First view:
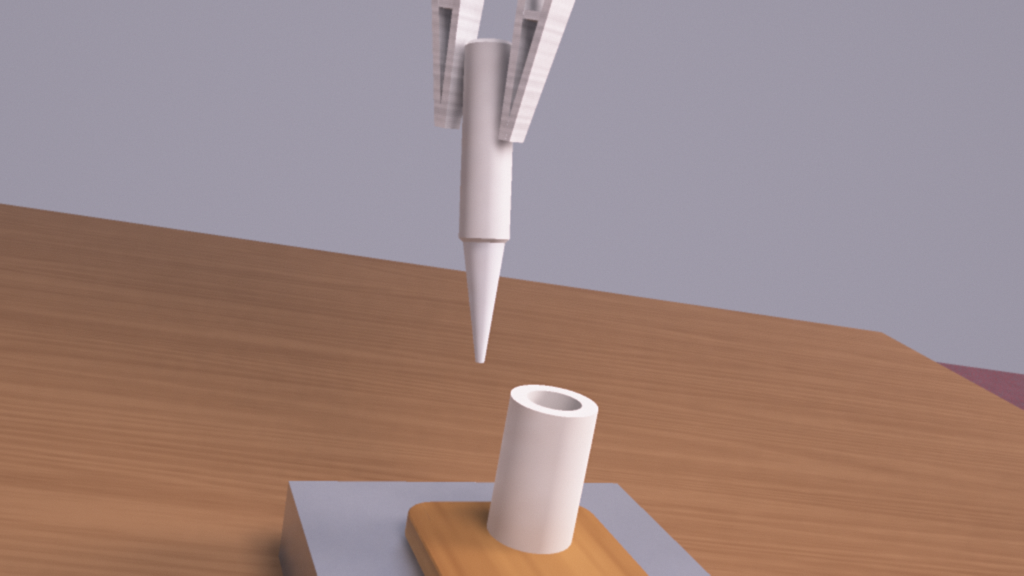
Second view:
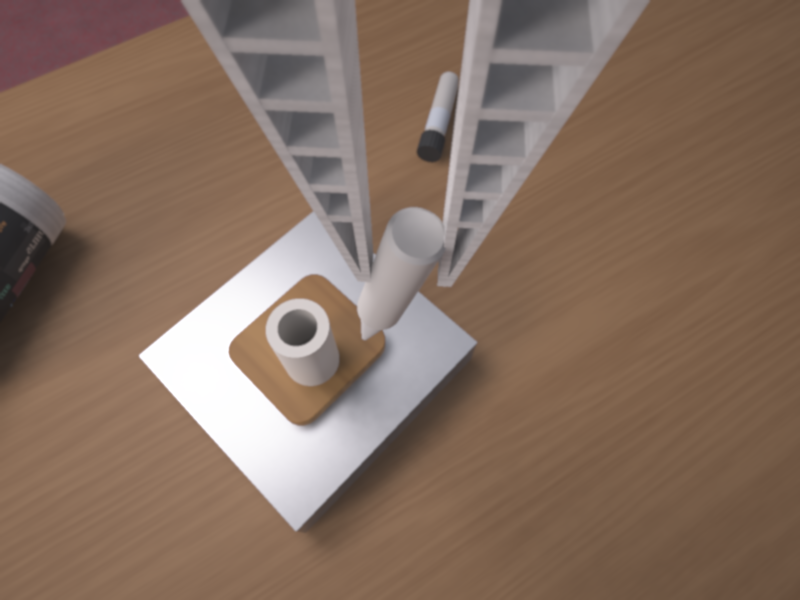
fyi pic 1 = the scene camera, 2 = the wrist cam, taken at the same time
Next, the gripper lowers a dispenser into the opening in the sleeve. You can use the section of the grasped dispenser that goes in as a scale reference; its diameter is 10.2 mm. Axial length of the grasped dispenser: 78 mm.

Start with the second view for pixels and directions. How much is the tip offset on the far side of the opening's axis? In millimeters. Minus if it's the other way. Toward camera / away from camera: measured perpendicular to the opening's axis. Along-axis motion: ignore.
-11.2

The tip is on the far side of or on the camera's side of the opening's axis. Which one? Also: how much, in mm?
Camera's side, 11.2 mm

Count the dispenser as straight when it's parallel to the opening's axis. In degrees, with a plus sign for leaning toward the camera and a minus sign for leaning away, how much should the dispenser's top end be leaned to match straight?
-9°

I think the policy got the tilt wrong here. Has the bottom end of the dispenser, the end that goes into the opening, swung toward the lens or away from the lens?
away

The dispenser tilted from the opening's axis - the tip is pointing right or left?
Left

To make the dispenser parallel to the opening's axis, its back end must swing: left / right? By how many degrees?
Left, 9 deg
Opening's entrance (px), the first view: (554, 400)
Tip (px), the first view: (479, 362)
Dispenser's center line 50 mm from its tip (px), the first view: (486, 157)
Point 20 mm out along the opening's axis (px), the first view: (570, 318)
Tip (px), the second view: (365, 336)
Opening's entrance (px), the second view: (297, 327)
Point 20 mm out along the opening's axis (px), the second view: (286, 302)
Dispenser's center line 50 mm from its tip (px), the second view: (392, 283)
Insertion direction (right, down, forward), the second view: [0.00, 0.41, 0.91]
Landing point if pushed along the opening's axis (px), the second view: (365, 339)
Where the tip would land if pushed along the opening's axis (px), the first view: (478, 370)

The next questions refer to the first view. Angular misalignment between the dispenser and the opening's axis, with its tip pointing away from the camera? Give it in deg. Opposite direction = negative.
-9

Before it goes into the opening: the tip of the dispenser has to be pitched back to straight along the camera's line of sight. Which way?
Away from the lens
